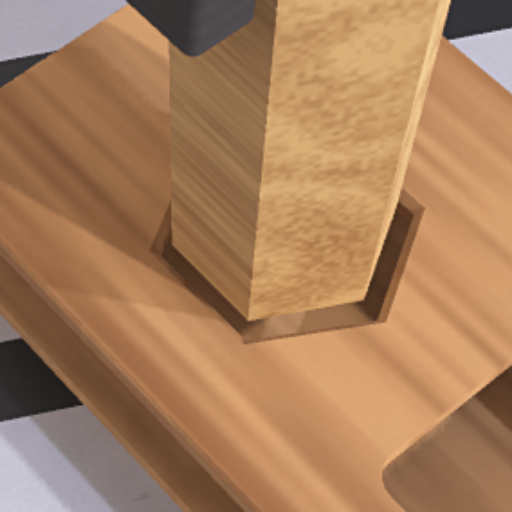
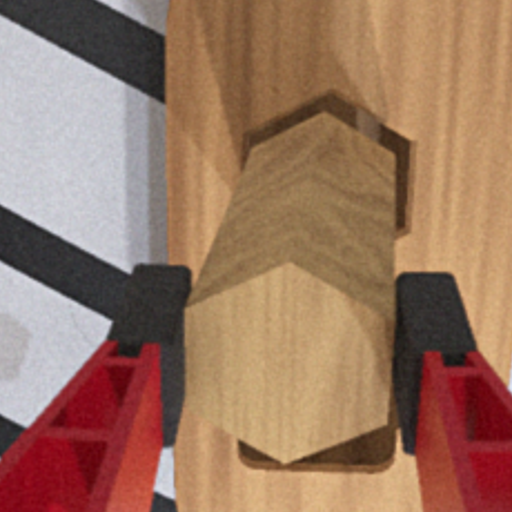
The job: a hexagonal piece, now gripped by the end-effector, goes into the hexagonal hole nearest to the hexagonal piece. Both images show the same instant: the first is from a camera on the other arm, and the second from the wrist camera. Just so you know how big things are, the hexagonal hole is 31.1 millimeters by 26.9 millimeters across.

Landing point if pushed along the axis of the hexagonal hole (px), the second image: (322, 184)
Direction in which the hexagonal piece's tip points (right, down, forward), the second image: [0.10, -0.23, 0.97]
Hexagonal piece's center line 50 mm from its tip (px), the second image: (293, 335)
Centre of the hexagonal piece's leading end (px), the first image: (284, 224)
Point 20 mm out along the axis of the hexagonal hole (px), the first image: (308, 117)
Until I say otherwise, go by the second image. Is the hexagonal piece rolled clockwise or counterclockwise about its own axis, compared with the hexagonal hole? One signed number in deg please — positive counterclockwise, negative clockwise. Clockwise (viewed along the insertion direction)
0
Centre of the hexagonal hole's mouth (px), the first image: (287, 229)
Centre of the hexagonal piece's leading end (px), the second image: (322, 189)
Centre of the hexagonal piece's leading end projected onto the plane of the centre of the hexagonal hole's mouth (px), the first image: (282, 234)
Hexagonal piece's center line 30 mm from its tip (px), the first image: (306, 53)
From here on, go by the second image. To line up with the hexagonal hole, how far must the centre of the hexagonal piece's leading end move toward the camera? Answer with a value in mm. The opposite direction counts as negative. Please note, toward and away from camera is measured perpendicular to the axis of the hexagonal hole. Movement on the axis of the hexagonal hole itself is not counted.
0
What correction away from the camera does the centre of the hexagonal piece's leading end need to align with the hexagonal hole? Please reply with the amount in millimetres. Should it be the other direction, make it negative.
0
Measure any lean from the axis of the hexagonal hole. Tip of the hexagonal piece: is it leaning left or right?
Right.
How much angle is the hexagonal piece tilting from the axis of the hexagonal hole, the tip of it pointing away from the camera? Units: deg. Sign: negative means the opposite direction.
-1
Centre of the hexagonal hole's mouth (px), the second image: (328, 184)
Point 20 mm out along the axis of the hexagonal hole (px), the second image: (328, 229)
